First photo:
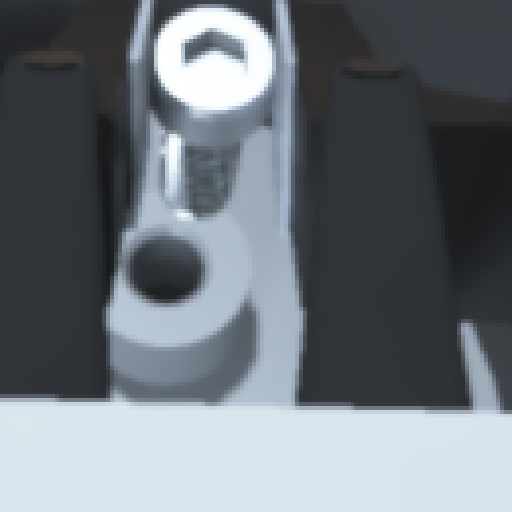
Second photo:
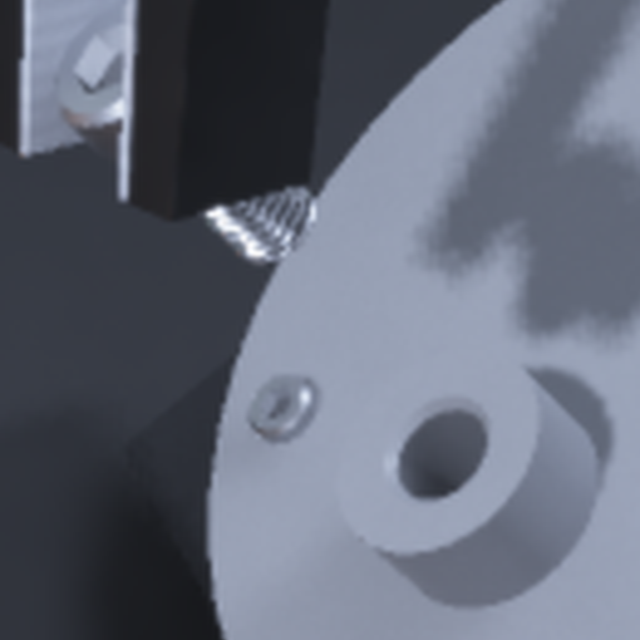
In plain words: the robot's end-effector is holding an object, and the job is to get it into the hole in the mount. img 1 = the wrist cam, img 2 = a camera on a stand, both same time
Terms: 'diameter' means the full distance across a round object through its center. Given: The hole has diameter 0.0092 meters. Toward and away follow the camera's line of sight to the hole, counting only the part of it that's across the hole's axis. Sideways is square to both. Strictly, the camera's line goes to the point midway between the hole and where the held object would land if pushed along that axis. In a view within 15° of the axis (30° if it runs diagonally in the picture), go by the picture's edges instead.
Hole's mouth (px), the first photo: (166, 265)
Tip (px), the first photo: (196, 187)
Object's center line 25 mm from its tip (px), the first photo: (213, 64)
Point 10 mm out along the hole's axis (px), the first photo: (166, 226)
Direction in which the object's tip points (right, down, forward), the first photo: [-0.07, 0.58, 0.81]
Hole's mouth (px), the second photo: (436, 450)
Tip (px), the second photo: (278, 227)
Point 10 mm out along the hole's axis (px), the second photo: (380, 398)
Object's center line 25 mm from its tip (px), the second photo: (117, 65)
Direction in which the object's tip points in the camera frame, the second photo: [0.62, 0.44, 0.65]
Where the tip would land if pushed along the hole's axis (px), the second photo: (448, 387)
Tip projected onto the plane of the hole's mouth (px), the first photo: (191, 309)

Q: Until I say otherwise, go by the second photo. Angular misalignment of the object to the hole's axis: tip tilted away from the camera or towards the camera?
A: Towards

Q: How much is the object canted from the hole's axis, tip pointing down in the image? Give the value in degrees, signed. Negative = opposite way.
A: 1

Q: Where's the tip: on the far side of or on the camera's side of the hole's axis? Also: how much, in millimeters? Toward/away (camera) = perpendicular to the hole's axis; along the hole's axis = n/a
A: Far side, 4 mm

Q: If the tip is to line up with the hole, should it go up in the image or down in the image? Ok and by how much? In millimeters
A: Down, 5 mm

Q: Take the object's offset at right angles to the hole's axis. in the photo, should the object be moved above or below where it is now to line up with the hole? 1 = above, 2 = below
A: 2
